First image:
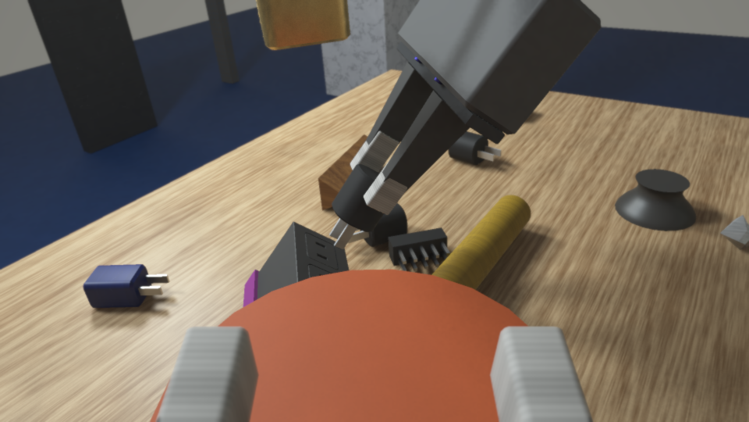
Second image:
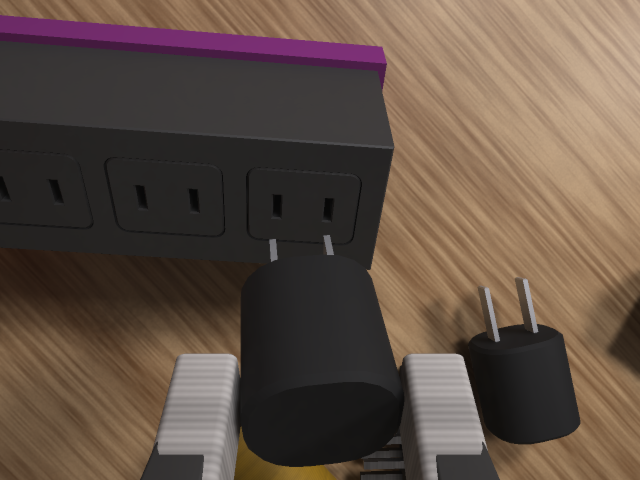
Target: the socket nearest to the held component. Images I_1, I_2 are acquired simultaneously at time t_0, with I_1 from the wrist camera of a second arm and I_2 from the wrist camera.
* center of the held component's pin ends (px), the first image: [335, 242]
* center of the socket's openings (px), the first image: [321, 250]
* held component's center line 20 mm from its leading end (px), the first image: [353, 215]
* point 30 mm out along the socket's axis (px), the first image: [348, 213]
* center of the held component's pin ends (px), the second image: [299, 246]
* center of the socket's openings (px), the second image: [302, 208]
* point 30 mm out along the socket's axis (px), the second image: [298, 295]
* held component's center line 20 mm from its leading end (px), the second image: [308, 307]
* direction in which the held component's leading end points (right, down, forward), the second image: [-0.12, -0.63, 0.77]
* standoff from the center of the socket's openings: 9 mm
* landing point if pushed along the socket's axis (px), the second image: [301, 222]
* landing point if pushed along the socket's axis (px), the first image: [327, 253]
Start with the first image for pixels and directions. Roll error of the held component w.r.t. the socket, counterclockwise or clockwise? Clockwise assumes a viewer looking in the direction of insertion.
counterclockwise
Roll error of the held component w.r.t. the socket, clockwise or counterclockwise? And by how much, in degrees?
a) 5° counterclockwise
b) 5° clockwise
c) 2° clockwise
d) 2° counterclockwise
a
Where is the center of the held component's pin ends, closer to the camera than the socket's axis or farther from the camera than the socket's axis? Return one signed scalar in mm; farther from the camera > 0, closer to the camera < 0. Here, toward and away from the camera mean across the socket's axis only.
2
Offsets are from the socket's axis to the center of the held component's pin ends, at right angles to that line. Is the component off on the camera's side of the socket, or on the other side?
the other side
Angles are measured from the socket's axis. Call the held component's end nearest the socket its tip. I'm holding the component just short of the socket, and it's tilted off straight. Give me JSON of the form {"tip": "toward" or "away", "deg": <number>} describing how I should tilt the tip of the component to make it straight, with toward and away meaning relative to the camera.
{"tip": "away", "deg": 6}
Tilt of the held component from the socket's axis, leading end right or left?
right
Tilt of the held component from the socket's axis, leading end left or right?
right
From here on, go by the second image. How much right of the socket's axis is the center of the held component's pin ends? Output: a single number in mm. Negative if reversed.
0
